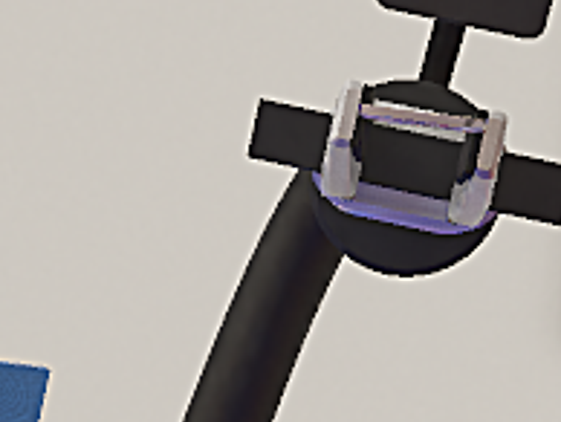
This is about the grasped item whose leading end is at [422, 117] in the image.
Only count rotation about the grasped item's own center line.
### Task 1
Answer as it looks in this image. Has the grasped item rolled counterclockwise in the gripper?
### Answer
Yes
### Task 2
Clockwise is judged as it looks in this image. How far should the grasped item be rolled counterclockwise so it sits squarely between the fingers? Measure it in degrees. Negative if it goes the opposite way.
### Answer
-5
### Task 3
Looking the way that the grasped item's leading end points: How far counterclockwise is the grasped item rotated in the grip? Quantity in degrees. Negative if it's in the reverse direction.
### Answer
-5
